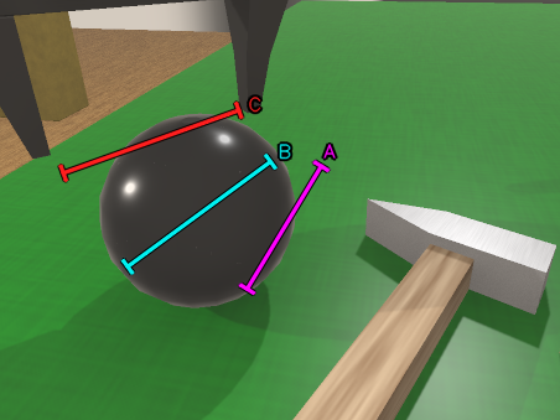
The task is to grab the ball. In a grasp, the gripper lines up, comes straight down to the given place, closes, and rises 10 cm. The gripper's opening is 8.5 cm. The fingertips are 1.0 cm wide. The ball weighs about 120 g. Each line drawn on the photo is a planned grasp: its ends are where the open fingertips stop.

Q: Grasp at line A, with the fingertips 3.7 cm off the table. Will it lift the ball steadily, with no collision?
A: No
